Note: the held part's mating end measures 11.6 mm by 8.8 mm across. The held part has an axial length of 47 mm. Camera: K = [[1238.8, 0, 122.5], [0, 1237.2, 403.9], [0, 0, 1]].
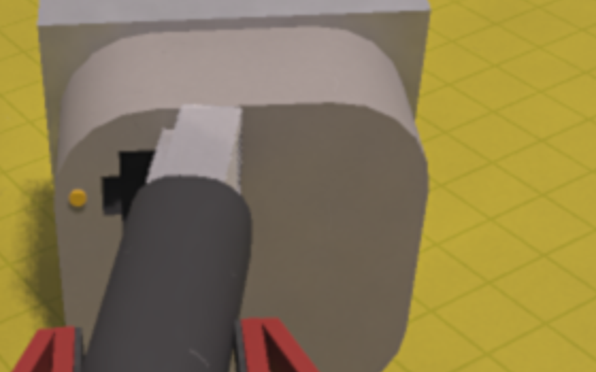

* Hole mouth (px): (151, 194)
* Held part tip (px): (212, 149)
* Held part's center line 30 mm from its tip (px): (169, 325)
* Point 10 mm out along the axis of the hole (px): (153, 246)
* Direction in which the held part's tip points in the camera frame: [0.19, -0.70, 0.69]
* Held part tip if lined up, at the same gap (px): (151, 200)
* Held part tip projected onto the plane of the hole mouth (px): (211, 143)
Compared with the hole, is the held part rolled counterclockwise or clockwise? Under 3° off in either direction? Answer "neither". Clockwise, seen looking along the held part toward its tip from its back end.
neither
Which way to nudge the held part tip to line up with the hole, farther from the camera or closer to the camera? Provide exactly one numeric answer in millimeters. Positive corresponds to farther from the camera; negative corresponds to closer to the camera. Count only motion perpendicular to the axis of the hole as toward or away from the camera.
6
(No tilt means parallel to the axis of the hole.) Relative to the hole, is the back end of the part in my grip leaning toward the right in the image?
No
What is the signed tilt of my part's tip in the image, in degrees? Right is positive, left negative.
11.0°
